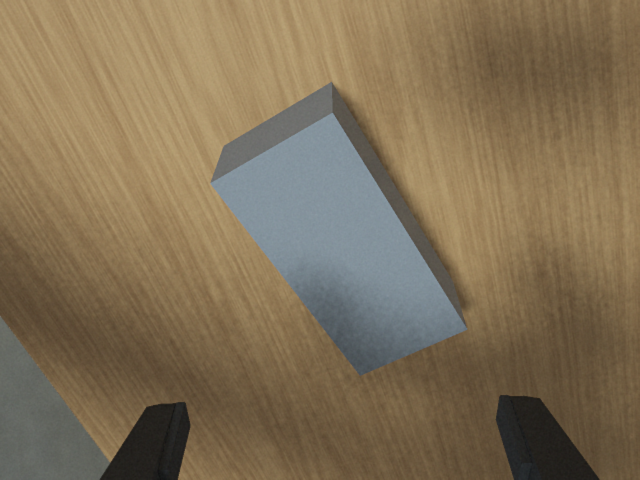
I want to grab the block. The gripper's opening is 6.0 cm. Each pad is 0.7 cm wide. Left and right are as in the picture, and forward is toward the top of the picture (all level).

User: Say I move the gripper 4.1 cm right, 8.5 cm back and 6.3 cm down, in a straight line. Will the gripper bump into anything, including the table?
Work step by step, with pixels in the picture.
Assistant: Path of the gripper's tip: [341, 409] to [449, 444]
Height above the table: 11.6 cm to 5.3 cm
Nothing is in the way.
Answer: No.

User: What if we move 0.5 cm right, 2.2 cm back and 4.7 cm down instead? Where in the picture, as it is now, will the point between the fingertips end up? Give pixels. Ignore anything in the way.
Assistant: [353, 338]

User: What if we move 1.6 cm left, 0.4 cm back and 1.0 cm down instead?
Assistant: [263, 385]
